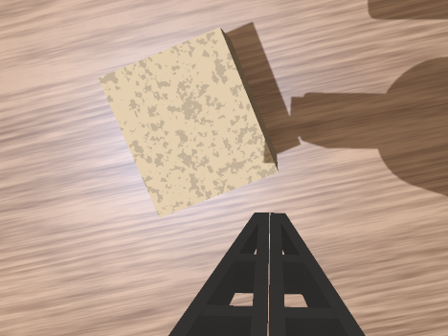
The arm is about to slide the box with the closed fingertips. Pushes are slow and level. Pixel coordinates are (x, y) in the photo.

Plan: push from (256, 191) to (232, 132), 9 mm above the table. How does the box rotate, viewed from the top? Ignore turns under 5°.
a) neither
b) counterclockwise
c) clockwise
b
